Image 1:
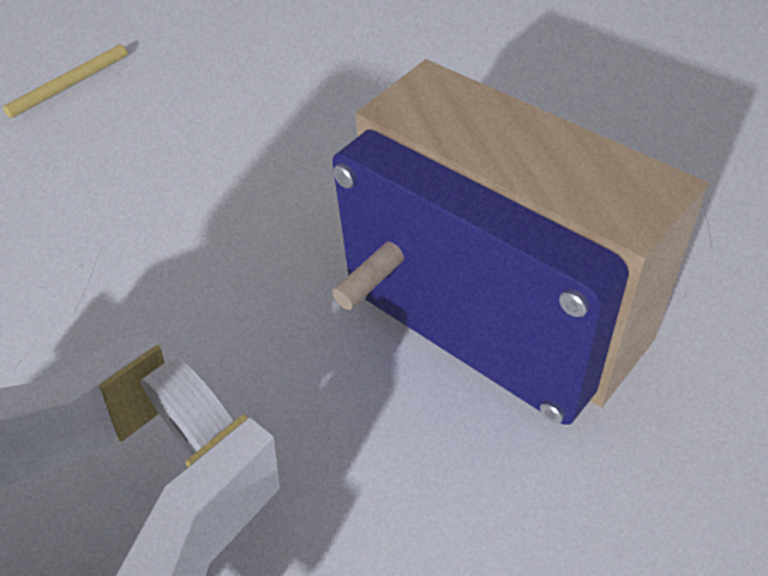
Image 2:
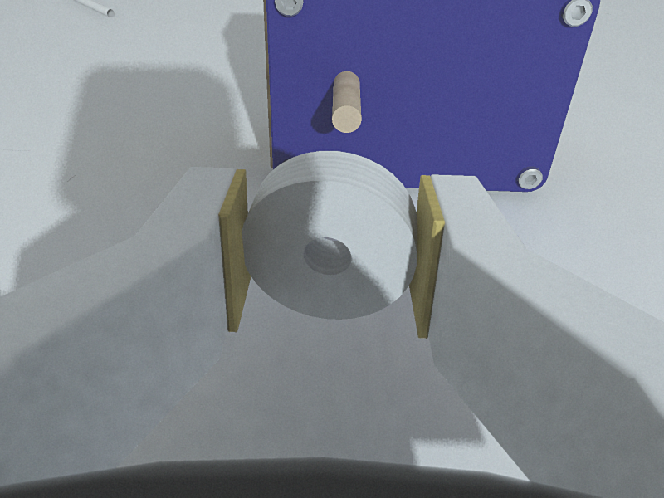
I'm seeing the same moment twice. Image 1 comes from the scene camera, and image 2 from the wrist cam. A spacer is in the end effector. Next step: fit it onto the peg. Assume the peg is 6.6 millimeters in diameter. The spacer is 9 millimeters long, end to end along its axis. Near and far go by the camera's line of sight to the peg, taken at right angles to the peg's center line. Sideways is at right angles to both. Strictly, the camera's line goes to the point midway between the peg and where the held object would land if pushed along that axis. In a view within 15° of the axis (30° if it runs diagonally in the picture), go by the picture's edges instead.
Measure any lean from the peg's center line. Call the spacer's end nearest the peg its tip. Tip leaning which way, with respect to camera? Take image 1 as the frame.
Toward the camera.
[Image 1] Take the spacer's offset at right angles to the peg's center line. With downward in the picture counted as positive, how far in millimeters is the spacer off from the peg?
-2.5 mm
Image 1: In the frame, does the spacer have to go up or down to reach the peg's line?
It has to go down in the frame.
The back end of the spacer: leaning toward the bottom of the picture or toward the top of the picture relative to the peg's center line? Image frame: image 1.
up
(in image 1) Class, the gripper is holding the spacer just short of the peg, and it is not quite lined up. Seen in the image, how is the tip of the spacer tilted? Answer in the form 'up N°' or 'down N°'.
down 5°
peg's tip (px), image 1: (342, 299)
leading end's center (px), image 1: (210, 404)
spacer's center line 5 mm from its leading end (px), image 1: (192, 418)
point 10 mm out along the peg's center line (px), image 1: (314, 324)
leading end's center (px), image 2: (334, 223)
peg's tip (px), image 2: (346, 119)
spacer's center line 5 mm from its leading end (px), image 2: (330, 241)
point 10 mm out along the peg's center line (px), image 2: (346, 140)
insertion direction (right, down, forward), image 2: [0.02, -0.62, 0.78]
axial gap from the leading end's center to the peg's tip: 41.9 mm
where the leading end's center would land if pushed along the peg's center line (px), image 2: (337, 113)
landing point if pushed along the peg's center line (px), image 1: (335, 292)
